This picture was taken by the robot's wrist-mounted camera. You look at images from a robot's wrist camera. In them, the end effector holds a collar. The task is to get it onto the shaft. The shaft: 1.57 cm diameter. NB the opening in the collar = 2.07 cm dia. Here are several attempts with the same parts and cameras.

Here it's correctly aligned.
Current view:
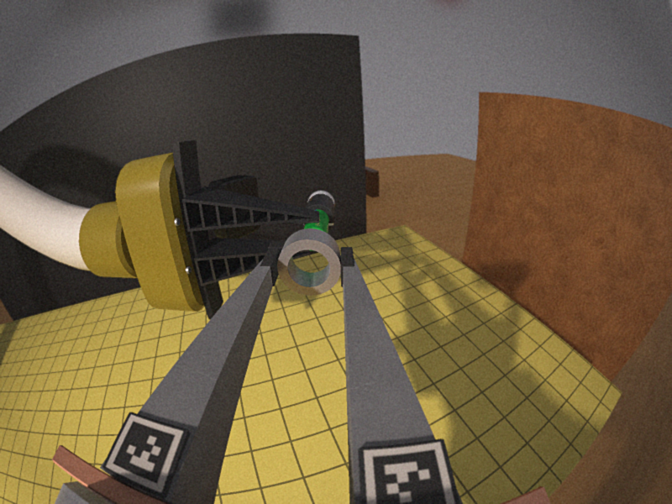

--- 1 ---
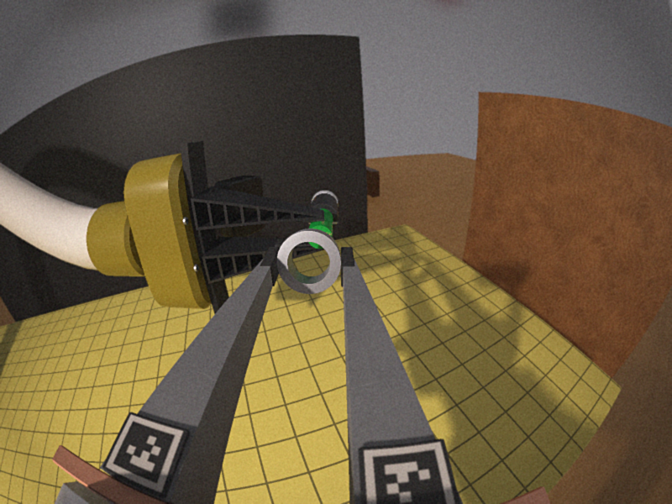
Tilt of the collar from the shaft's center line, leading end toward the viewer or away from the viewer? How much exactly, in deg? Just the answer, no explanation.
Away, 16 degrees
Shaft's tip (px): (319, 237)
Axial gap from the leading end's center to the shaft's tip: 28.3 mm

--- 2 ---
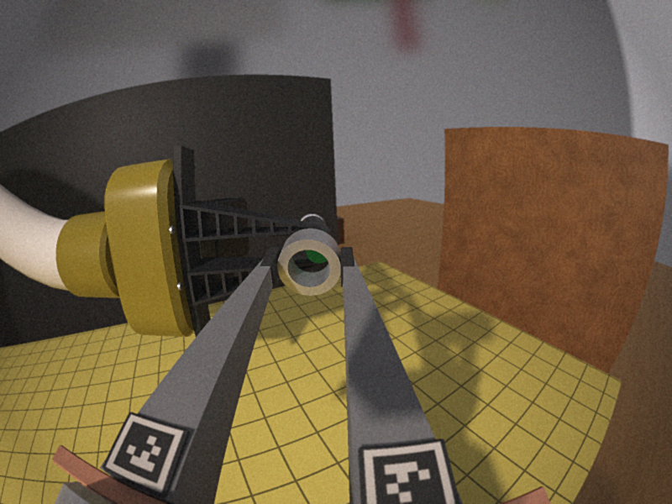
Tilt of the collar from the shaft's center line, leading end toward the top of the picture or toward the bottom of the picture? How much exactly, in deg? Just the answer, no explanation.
Up, 11 degrees
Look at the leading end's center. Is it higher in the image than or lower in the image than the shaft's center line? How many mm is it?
Higher, 1.2 mm
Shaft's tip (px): (319, 250)
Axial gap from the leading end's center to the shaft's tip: 15.1 mm

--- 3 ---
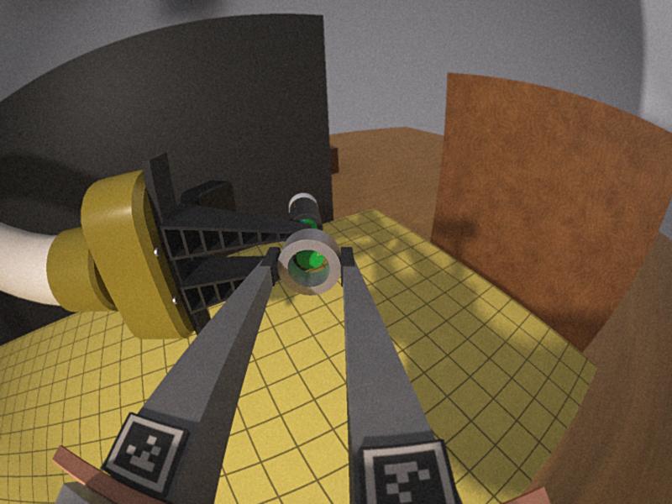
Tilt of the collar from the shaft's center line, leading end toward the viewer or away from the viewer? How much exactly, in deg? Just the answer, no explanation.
Away, 6 degrees
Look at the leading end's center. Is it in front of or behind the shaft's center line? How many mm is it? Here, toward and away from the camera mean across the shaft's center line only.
In front, 6.5 mm
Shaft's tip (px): (310, 257)
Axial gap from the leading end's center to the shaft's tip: 8.6 mm

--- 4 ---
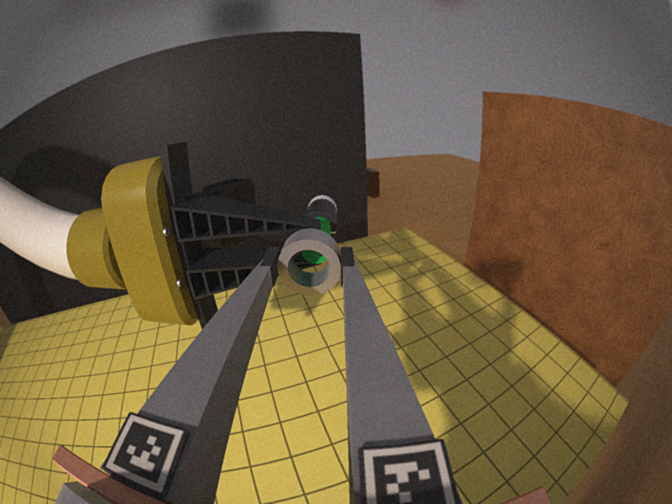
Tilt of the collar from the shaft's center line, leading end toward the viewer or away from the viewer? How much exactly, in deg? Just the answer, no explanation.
0 degrees
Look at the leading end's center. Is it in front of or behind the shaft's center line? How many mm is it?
In front, 0.1 mm
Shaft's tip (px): (315, 251)
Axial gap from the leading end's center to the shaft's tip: 6.3 mm

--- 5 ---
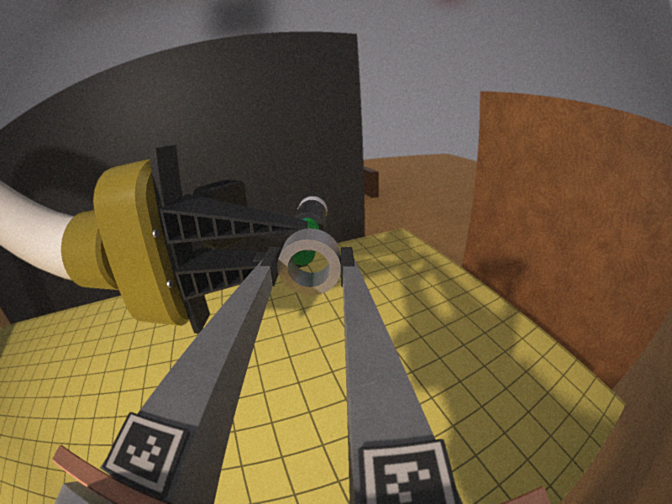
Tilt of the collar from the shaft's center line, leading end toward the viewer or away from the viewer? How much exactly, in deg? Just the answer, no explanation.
0 degrees
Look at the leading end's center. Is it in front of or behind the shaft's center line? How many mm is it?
In front, 2.5 mm
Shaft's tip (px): (301, 252)
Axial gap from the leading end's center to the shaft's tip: 5.6 mm
